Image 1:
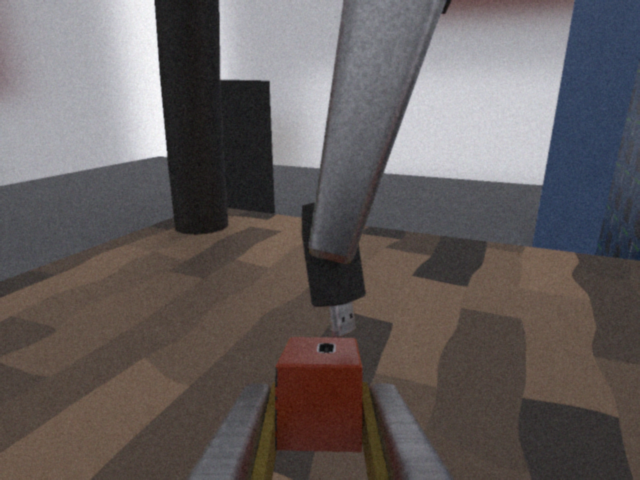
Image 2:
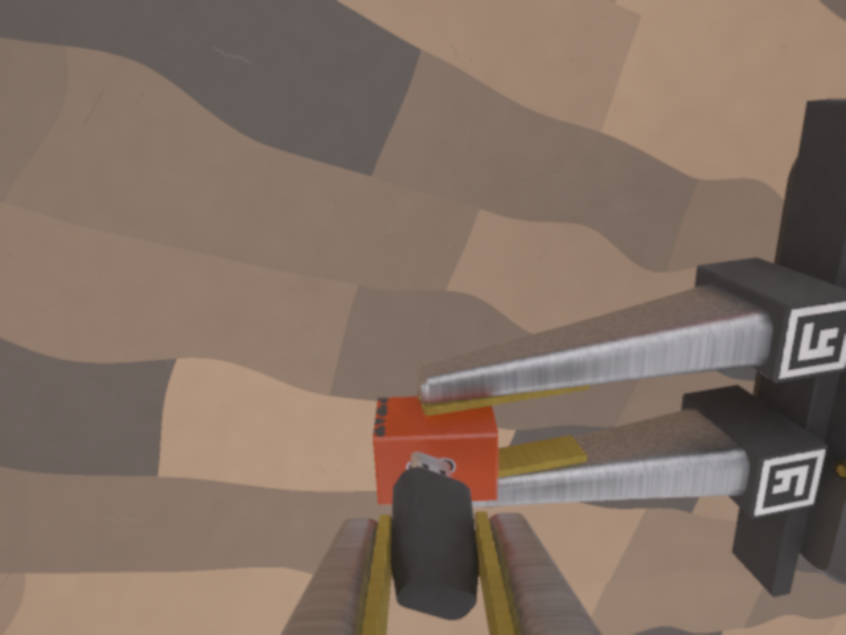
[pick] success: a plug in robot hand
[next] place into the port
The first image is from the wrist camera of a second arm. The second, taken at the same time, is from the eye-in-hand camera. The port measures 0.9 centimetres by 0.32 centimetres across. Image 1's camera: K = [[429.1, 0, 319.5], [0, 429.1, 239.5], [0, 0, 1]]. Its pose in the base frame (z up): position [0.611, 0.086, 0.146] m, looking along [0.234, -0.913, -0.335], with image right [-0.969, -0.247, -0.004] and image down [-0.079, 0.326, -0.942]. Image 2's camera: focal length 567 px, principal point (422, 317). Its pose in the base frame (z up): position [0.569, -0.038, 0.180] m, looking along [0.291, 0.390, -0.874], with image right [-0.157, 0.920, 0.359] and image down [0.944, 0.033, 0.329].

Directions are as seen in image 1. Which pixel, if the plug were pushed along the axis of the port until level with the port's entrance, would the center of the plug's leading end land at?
(344, 348)
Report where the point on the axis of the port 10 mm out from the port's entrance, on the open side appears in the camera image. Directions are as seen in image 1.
(326, 301)
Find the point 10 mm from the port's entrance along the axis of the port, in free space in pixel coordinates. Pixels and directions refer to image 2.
(432, 500)
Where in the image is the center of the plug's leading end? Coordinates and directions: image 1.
(344, 333)
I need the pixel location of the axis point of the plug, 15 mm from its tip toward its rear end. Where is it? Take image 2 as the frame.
(433, 525)
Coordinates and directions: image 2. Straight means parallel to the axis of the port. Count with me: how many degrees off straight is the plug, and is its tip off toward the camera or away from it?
8.5 degrees, toward the camera.
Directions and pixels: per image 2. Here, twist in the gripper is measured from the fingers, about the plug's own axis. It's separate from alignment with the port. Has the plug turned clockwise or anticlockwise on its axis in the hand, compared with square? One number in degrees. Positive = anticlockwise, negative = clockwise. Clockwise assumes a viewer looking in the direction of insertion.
-29.3
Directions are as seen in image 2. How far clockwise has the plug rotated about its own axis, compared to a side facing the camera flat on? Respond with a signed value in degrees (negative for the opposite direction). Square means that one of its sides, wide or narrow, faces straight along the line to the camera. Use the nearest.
29.6
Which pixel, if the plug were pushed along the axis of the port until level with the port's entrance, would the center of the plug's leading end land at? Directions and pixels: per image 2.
(430, 450)
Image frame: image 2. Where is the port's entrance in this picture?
(431, 467)
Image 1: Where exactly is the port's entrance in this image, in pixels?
(326, 347)
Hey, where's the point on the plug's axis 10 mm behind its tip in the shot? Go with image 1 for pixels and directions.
(337, 287)
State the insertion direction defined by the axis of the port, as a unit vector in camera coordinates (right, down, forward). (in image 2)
[-0.01, -0.37, 0.93]
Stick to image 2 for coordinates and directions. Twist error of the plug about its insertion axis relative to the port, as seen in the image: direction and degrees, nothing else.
clockwise 29.3°
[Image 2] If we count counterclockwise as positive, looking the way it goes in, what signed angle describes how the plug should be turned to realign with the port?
29.3°
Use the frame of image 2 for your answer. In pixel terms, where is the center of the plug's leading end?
(430, 460)
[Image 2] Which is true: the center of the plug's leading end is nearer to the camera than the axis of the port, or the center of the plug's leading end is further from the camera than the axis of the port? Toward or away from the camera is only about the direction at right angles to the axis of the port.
Nearer
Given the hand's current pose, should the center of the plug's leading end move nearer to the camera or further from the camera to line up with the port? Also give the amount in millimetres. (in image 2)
3.9 mm further
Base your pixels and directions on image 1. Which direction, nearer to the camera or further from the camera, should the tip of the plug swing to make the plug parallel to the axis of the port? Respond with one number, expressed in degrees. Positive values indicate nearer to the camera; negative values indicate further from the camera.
0.4
